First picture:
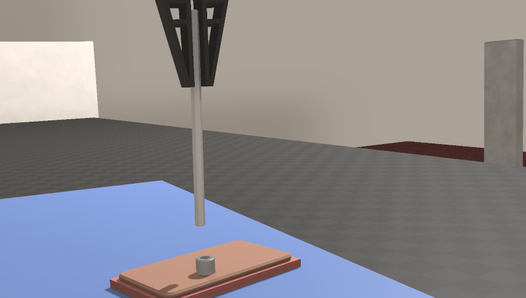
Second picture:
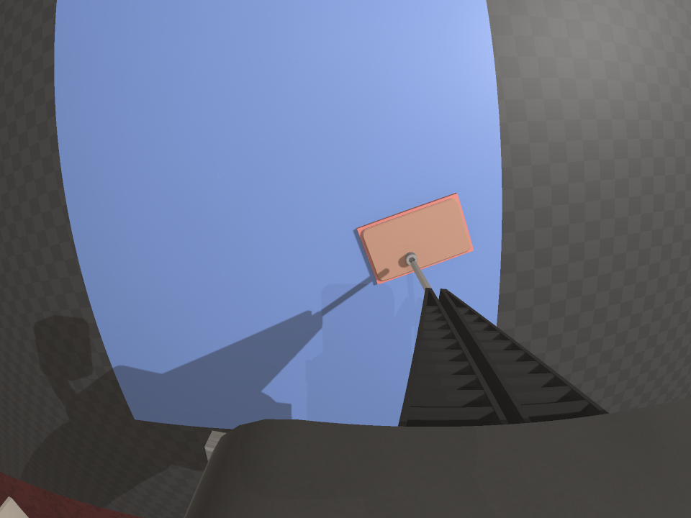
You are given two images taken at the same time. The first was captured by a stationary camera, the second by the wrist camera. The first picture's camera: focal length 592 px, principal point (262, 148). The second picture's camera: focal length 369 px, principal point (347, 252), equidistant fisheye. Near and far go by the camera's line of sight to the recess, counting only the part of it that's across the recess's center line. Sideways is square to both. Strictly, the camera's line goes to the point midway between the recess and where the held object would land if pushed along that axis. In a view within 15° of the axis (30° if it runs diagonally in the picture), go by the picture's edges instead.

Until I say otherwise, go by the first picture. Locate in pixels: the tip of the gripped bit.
(200, 225)
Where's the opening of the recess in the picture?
(205, 257)
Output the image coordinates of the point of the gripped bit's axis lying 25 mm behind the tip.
(198, 159)
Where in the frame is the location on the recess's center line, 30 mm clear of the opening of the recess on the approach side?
(200, 179)
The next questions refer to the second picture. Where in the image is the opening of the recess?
(411, 260)
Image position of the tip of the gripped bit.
(413, 263)
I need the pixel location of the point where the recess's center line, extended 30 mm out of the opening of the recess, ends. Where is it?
(419, 277)
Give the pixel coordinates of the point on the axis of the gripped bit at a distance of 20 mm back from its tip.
(420, 275)
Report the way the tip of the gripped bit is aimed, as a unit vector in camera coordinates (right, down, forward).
[0.00, -0.27, 0.96]
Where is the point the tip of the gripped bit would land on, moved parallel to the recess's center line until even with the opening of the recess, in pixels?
(410, 257)
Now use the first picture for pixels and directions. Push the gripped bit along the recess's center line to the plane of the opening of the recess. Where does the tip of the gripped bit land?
(201, 256)
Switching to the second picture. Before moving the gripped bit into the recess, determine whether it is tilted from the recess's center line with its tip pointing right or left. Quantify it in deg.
1.6° left
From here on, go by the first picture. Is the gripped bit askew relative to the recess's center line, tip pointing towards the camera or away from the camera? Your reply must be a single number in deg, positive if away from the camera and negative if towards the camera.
-0.9
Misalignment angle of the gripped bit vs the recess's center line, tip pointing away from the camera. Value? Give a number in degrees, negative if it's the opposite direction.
-0.9
